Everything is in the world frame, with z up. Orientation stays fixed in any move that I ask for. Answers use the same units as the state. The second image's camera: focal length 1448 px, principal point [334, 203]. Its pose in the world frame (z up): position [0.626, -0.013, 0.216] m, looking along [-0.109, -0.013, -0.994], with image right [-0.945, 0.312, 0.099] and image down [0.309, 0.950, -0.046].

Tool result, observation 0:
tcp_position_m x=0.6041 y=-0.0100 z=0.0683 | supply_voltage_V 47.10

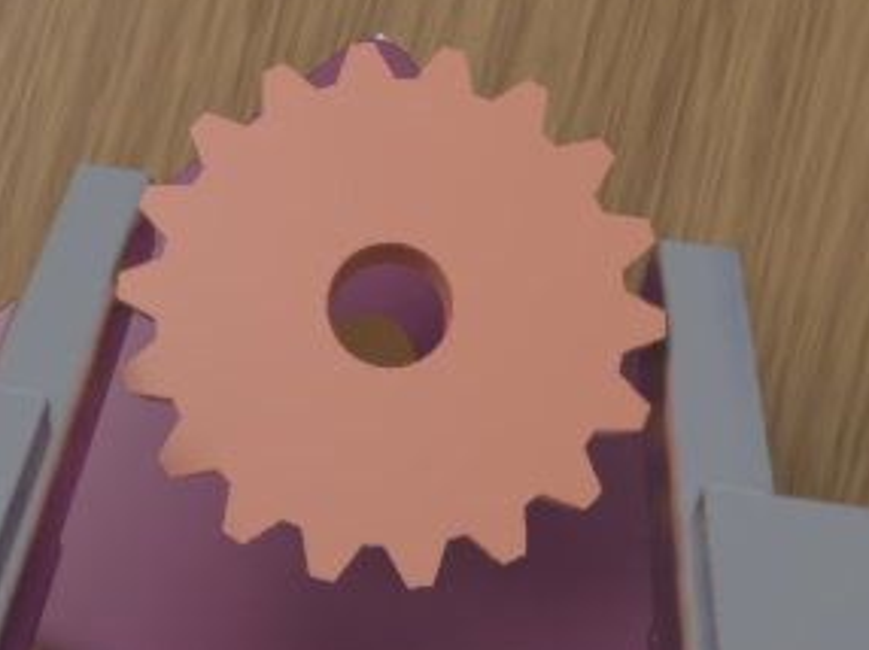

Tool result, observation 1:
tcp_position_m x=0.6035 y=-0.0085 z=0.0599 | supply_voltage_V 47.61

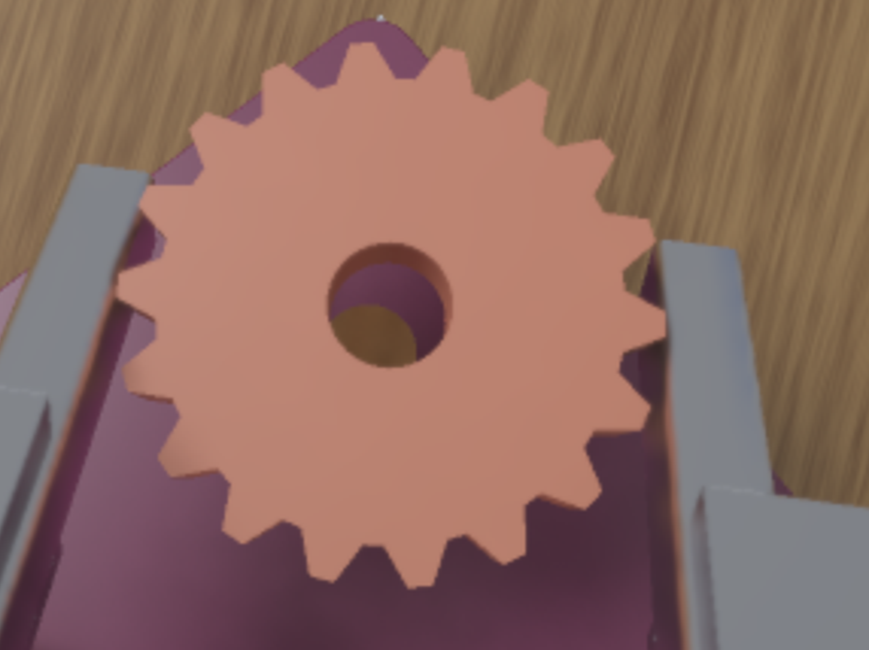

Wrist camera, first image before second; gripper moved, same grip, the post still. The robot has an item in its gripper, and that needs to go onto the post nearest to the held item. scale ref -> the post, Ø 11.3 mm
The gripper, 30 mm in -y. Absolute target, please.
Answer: x=0.6035 y=-0.0385 z=0.0599

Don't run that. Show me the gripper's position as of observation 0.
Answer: x=0.6041 y=-0.0100 z=0.0683
